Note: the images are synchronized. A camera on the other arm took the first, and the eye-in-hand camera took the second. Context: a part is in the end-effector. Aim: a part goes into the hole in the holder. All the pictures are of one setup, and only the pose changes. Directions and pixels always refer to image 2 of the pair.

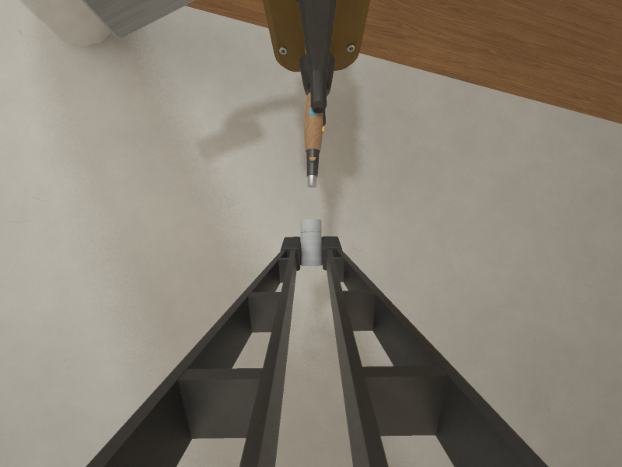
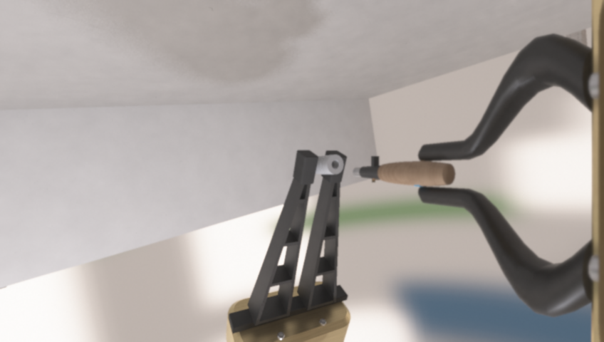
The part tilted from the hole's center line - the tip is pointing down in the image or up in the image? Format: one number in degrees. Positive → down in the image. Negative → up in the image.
-0.8

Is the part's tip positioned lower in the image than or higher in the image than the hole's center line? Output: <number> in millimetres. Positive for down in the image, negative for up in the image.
4.2

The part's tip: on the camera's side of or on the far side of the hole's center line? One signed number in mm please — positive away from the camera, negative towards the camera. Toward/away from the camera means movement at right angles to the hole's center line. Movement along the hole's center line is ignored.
0.9

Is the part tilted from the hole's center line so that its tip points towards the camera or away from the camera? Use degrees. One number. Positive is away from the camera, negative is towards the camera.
-2.6
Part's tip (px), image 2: (356, 171)
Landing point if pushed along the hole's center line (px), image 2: (336, 171)

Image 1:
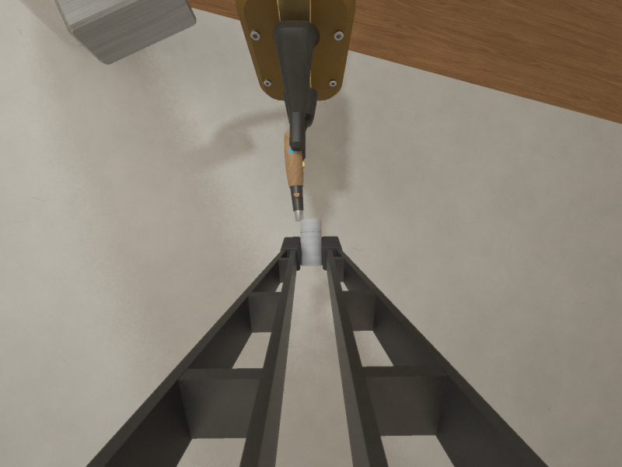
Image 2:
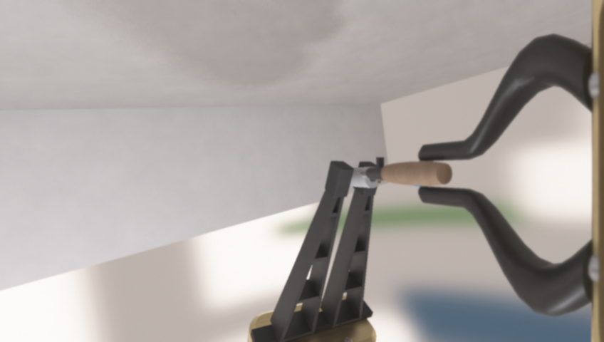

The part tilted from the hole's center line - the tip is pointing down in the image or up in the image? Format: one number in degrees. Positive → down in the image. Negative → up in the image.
0.1

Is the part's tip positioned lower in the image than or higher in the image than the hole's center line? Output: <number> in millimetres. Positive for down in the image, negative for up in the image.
-2.2

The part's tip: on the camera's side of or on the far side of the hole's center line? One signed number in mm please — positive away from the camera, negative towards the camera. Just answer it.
-6.3

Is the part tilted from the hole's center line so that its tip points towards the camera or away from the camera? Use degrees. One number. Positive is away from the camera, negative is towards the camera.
4.7
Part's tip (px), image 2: (364, 173)
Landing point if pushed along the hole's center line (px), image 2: (363, 173)

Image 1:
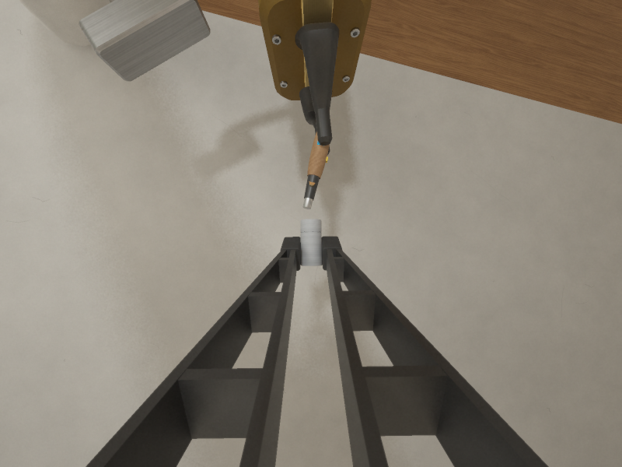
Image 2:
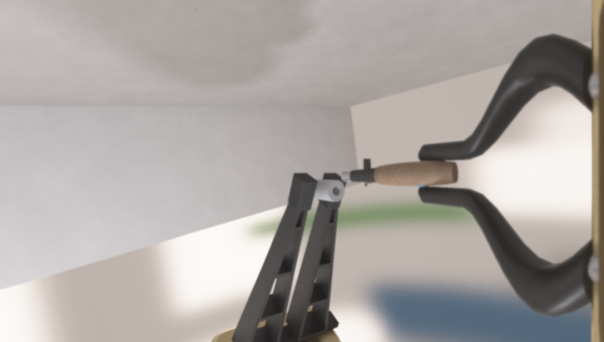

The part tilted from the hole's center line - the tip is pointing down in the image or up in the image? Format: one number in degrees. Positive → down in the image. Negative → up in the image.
3.4

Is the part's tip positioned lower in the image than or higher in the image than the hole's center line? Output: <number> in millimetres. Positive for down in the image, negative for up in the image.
-7.5

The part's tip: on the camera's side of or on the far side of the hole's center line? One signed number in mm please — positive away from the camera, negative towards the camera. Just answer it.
-2.8

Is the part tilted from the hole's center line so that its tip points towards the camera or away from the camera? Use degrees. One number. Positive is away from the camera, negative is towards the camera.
-13.2
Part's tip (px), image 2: (343, 176)
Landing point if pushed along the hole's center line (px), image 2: (333, 176)

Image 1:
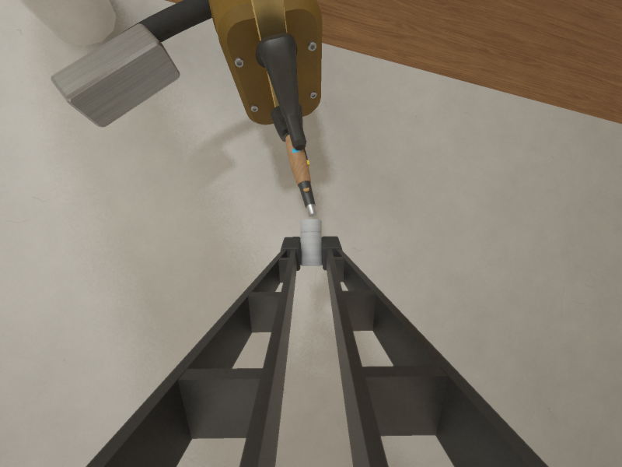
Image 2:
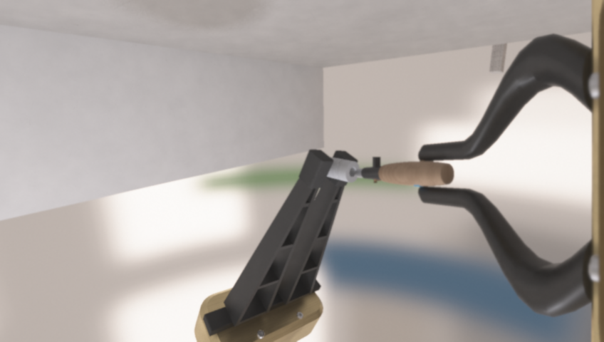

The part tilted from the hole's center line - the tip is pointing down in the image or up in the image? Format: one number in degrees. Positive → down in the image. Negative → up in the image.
7.6

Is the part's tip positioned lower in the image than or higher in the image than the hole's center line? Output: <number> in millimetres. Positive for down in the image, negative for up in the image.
-0.2

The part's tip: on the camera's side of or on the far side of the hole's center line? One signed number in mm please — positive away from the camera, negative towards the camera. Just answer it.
1.1

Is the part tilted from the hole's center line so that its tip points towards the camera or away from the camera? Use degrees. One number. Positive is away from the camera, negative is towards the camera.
15.1
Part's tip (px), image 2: (358, 172)
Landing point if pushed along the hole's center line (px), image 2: (354, 171)
